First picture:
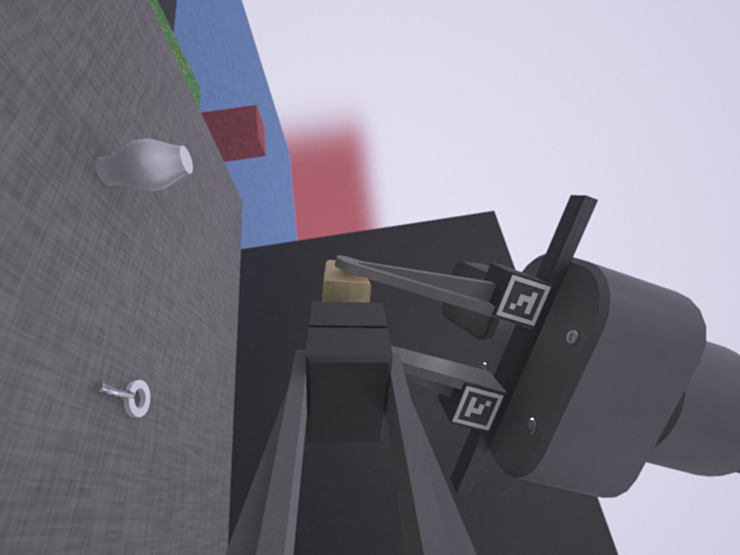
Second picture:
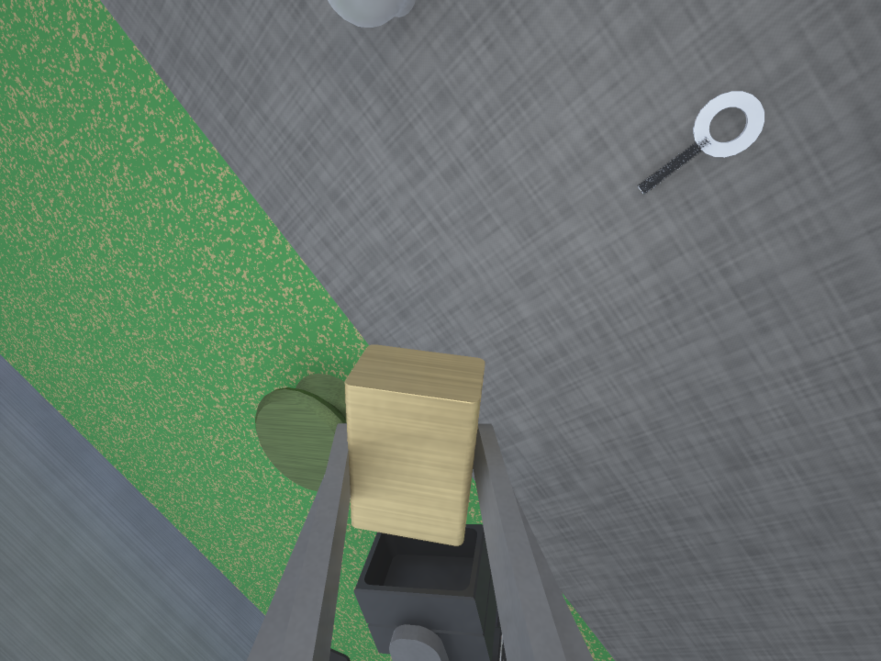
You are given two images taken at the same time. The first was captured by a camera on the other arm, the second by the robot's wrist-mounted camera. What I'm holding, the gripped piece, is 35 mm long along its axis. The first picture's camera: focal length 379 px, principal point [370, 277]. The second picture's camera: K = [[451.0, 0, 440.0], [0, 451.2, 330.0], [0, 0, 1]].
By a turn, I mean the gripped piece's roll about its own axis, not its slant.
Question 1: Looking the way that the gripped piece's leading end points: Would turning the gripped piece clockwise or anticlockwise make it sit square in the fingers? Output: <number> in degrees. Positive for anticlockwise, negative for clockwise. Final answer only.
+13
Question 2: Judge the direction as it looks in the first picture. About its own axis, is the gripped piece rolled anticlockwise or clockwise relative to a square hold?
Anticlockwise
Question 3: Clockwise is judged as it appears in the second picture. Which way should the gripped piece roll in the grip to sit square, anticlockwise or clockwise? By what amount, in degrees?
13° anticlockwise
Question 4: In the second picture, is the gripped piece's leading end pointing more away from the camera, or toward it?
Away
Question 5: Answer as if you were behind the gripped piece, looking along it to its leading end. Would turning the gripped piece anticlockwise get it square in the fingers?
Yes
